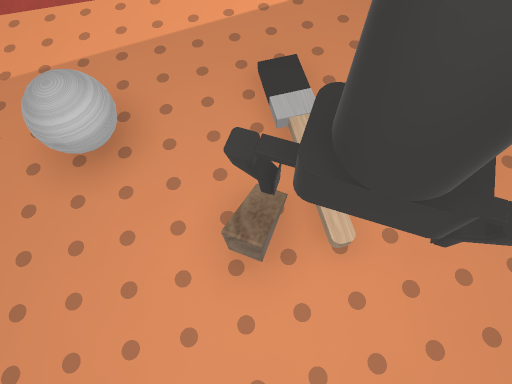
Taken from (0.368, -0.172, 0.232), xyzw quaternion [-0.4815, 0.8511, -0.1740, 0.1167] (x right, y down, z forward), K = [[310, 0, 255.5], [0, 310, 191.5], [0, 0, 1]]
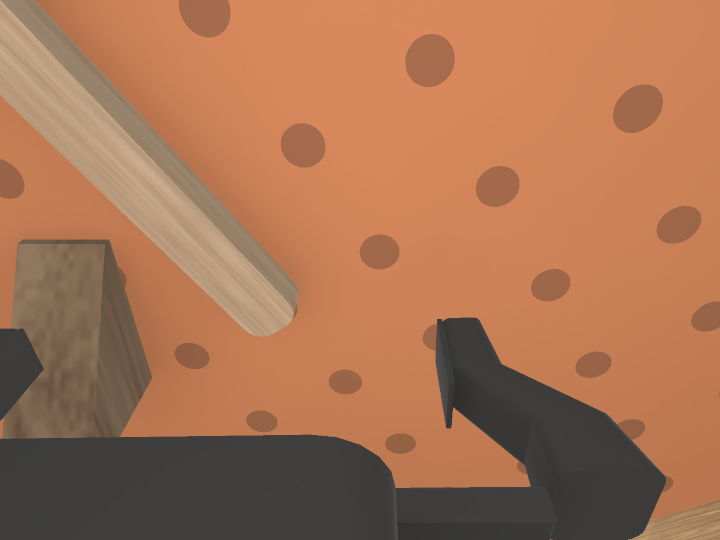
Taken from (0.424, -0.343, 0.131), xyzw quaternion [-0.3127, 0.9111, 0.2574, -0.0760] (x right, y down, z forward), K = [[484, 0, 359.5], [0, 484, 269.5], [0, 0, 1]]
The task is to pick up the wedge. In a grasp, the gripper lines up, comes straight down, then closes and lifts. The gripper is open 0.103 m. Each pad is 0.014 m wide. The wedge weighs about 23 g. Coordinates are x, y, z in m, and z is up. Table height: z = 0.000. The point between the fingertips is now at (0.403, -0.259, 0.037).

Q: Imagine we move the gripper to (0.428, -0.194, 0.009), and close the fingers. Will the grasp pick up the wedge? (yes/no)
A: yes
